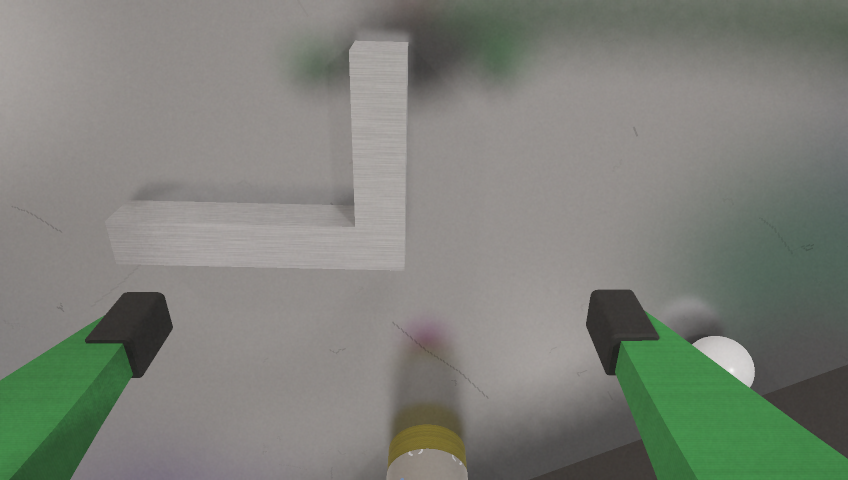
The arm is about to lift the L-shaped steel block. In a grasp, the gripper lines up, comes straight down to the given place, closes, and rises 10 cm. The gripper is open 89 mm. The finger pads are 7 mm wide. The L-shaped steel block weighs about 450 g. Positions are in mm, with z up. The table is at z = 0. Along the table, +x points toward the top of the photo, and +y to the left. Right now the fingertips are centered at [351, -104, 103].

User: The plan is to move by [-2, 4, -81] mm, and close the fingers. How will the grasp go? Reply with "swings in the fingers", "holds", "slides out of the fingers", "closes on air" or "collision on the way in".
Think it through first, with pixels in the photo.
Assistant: Open fingertips: [253, 176] and [514, 175]
Their height above the table: 22 mm
Way in: clear.
Between the pads: nothing. They close 3 mm short of it.
Answer: closes on air
